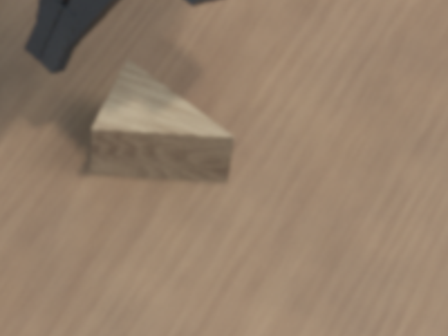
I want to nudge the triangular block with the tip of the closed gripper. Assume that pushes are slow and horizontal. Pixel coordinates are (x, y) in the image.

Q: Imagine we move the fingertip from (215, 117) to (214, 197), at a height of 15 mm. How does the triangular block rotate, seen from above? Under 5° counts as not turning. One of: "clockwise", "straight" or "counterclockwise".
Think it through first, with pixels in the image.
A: In the image, it goes mostly down.
The center of mass is at (149, 131).
The push's line passes right of the center of mass.
Pushing down, right of the center of mass, turns it clockwise.
Answer: clockwise
